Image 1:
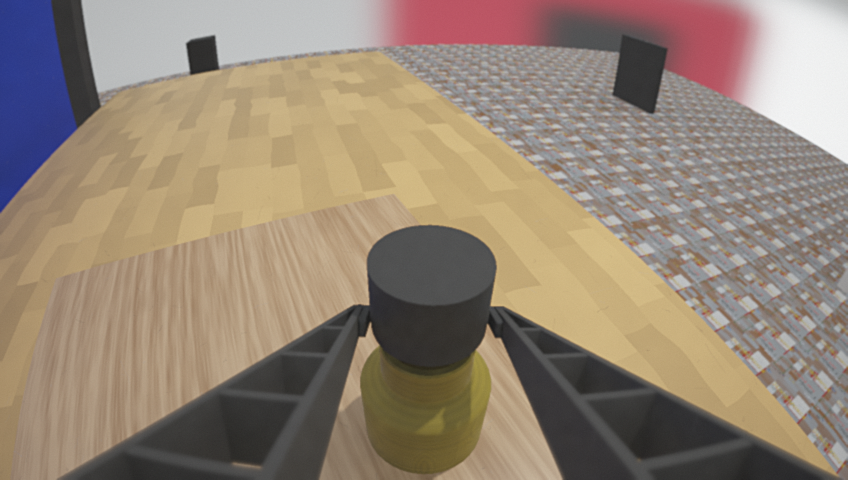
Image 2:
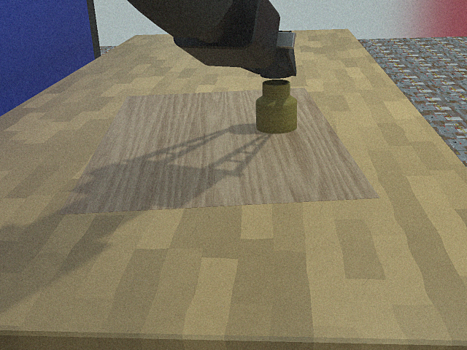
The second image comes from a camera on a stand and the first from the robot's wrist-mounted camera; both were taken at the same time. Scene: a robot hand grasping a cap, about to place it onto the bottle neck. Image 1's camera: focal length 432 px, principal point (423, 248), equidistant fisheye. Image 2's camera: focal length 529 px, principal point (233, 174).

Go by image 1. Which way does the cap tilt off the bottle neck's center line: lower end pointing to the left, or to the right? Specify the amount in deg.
0 degrees
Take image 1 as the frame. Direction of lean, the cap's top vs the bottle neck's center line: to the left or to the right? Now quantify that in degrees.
0 degrees
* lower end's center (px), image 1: (428, 321)
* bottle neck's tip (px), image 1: (427, 338)
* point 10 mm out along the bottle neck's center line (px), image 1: (428, 317)
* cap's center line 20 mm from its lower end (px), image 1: (431, 273)
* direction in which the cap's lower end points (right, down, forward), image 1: [-0.03, 0.81, 0.59]
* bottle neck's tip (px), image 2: (276, 82)
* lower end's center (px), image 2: (276, 75)
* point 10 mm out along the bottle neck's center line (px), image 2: (276, 73)
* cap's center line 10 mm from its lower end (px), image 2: (276, 66)
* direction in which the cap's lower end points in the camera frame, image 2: [0.04, 0.92, 0.39]
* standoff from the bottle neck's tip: 8.5 mm
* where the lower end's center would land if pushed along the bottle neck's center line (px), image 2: (276, 82)
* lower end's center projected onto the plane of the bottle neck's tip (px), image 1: (428, 339)
